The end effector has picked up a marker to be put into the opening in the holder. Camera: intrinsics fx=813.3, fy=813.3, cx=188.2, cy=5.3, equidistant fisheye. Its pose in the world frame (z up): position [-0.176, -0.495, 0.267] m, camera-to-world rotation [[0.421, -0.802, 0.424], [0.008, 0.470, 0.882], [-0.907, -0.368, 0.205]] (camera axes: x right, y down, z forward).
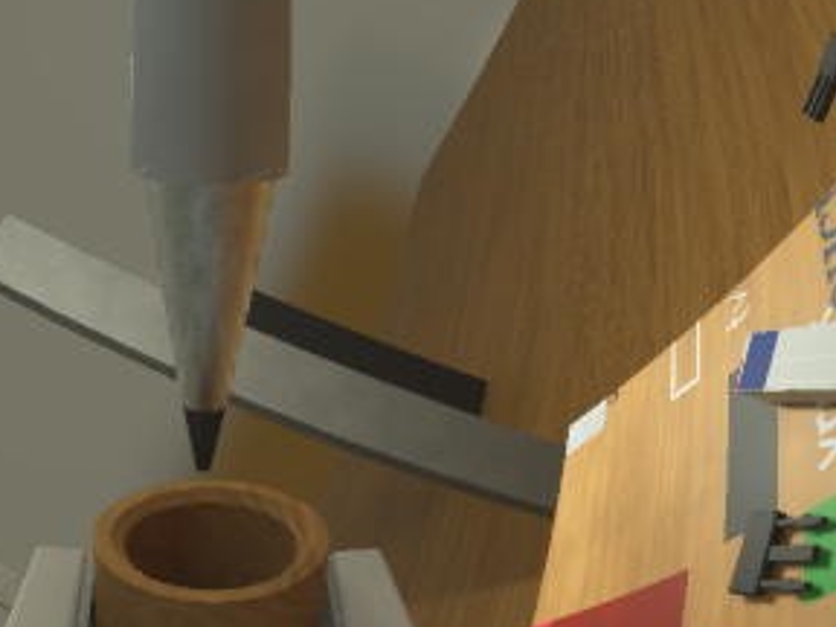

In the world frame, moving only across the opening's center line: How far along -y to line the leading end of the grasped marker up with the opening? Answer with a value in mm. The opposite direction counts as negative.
11
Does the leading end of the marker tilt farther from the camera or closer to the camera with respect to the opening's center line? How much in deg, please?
Farther, 1°
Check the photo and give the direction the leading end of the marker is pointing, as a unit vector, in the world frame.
[-0.83, 0.43, -0.36]
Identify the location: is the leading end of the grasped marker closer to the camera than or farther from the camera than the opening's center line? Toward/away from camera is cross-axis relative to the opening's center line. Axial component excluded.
Farther
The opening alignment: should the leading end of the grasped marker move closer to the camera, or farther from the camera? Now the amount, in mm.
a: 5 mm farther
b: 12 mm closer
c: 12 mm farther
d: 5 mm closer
b
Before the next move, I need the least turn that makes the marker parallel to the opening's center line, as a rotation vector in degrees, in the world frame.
[-1, 0, 1]
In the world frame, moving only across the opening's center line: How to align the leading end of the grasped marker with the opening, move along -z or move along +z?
-z
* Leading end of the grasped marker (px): (203, 468)
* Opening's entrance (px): (211, 533)
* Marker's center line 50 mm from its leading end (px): (211, 54)
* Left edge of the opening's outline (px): (124, 530)
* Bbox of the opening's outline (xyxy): [124, 493, 298, 582]
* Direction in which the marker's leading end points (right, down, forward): [-0.02, 1.00, -0.05]
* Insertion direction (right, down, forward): [-0.01, 1.00, -0.07]
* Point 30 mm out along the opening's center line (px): (217, 277)
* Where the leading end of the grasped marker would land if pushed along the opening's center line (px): (202, 482)
